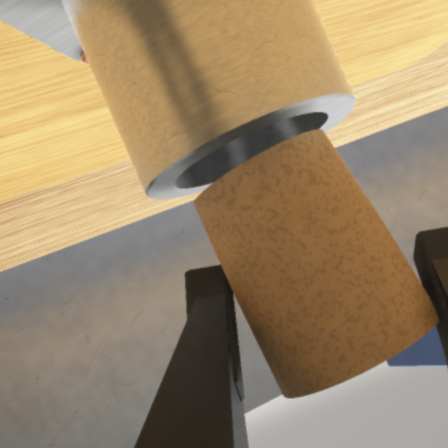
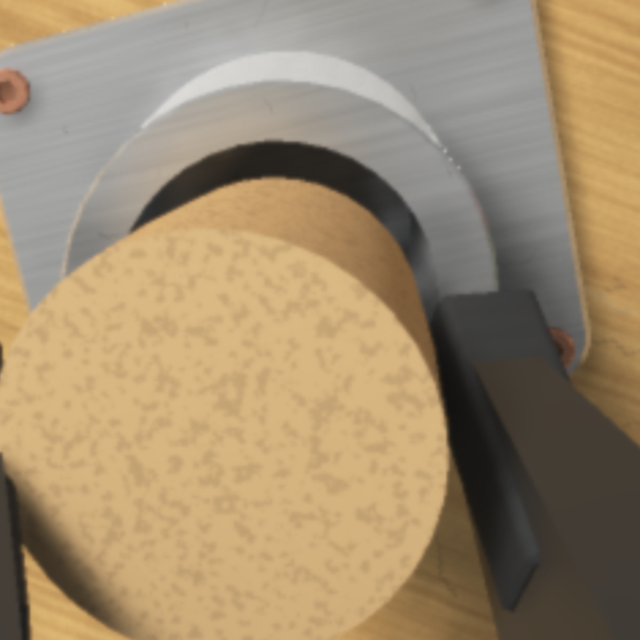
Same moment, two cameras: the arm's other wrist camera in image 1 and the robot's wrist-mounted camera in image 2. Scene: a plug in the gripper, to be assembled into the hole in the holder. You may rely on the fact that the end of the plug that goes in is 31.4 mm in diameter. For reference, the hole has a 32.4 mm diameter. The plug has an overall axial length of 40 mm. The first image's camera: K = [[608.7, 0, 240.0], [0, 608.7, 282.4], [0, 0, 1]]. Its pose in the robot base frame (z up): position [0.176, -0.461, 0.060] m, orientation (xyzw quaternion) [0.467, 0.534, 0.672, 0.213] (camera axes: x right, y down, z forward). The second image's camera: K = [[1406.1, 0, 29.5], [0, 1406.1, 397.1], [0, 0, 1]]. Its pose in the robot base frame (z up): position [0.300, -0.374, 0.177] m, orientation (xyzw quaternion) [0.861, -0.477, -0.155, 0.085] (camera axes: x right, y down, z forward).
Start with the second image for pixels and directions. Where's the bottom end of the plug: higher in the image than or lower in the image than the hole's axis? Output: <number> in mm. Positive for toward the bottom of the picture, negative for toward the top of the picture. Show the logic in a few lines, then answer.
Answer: Leading end at (272, 320), hole at (272, 301)
Gap along the axis ≈ 3.7 mm
Pushed straight in, it lands at (273, 312)
Its miss has a component of 10.9 px toward the bottom of the picture
Scale that way ≈ 9.6 px/mm
Offset = 10.9 / 9.6 = 1.1 mm
=> +1.1
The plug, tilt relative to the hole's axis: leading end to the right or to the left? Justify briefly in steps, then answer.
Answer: Leading end at (272, 320)
30 mm back along its center line: (230, 411)
If it were straight, that would be at (263, 413)
The difference has a component of 33.5 px to the left
At about 12.74 px/mm, that's 33.5 / 12.74 = 2.6 mm
Its rear end leans asin(2.6 / 30) = 5° that way, so its leading end points to the right
=> Right
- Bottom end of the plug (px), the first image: (258, 169)
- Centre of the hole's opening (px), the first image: (251, 152)
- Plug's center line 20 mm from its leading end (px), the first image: (308, 260)
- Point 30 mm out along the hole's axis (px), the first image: (313, 294)
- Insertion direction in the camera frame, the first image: [-0.40, -0.92, 0.01]
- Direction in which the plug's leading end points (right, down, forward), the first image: [-0.48, -0.88, 0.01]
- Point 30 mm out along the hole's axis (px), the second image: (263, 386)
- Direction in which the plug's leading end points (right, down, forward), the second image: [0.27, -0.29, 0.92]
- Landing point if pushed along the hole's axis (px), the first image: (250, 151)
